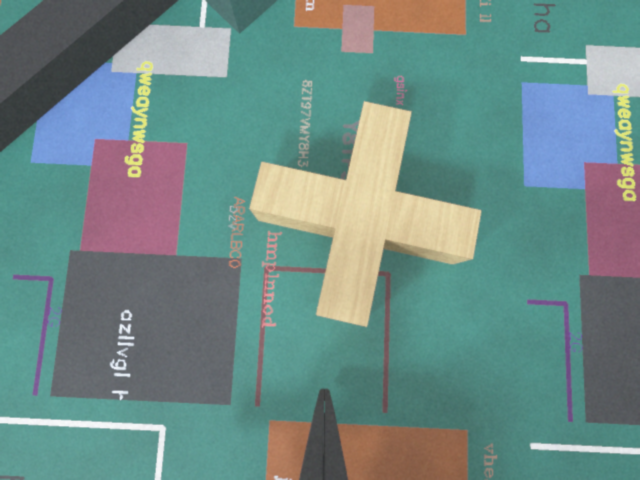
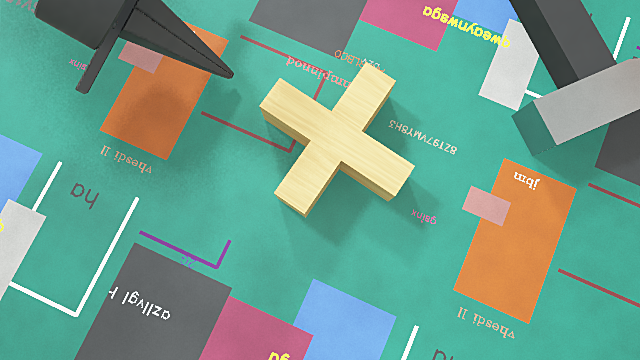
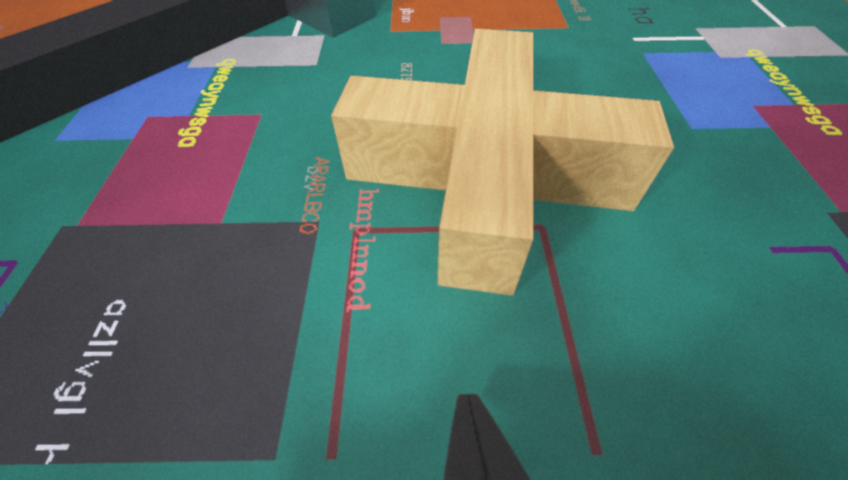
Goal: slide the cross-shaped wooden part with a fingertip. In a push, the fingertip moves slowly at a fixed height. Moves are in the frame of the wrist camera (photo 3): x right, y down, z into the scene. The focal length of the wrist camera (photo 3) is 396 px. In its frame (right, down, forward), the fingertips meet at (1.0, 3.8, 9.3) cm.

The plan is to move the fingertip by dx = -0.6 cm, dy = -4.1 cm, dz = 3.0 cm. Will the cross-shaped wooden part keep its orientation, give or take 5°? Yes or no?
No

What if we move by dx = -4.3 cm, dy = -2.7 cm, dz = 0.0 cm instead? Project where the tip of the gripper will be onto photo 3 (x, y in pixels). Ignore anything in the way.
(284, 286)

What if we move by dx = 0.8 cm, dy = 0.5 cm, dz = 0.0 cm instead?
(503, 420)
